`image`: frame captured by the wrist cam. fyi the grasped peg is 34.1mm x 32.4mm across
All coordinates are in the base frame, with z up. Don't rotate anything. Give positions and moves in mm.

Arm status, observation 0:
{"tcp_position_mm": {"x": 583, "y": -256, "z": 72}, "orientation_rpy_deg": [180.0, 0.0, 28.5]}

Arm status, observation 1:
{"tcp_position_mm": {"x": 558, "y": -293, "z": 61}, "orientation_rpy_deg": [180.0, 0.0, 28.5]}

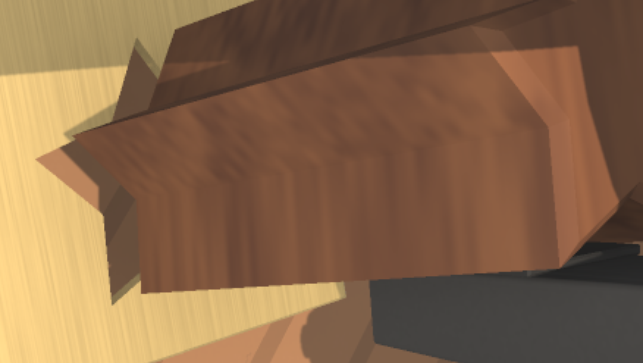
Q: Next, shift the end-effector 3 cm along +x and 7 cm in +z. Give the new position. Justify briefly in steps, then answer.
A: Now at {"x": 558, "y": -293, "z": 61}
Move by {"x": 30, "y": 0, "z": 70}
x: 558 + 30 = 588
y: -293 + 0 = -293
z: 61 + 70 = 131
Final answer: {"x": 588, "y": -293, "z": 131}
